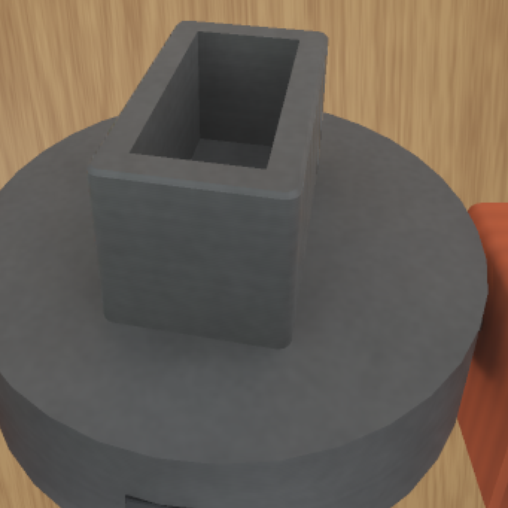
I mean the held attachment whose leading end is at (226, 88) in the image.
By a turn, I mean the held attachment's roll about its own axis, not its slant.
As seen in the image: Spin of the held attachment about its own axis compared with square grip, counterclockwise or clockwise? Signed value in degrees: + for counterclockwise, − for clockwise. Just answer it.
-11
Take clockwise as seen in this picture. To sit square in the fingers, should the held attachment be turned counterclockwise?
Yes
